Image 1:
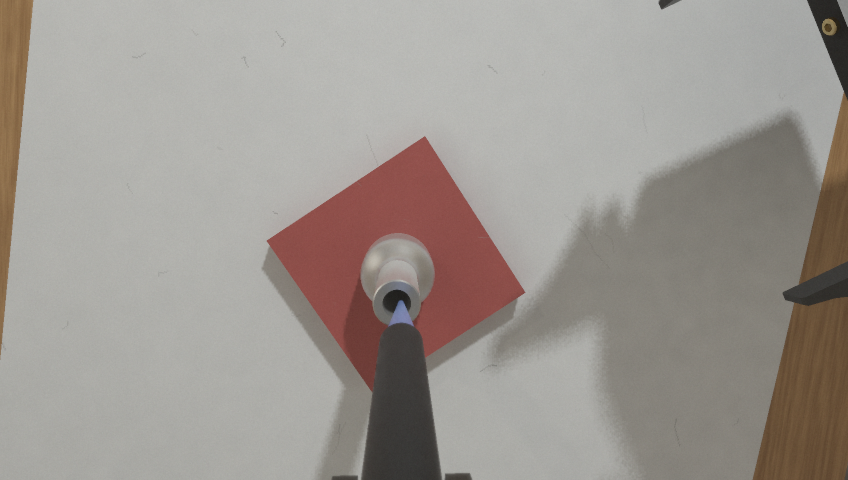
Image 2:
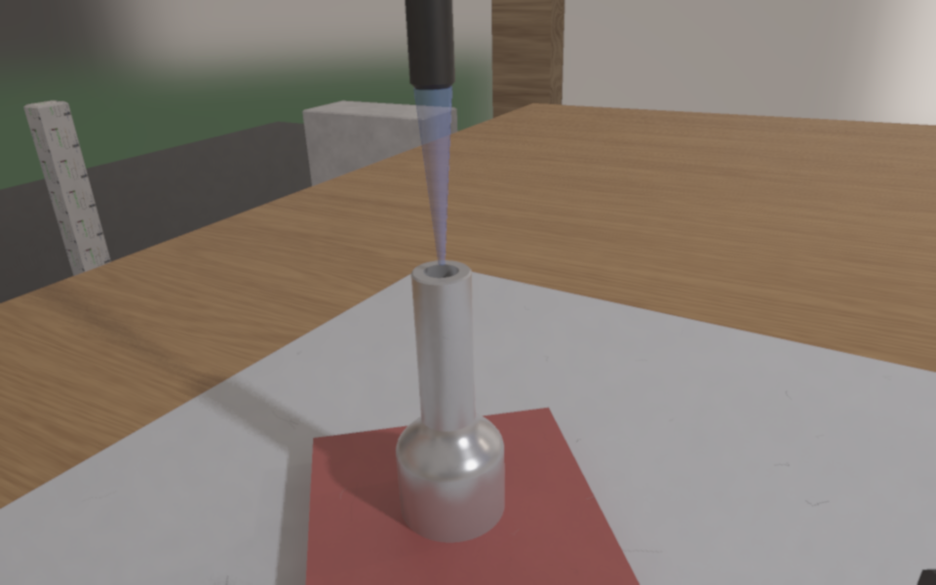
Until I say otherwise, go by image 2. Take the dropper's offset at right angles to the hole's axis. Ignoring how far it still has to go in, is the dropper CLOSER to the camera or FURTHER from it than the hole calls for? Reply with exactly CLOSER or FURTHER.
CLOSER
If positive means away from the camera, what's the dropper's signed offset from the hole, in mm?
-1.3 mm
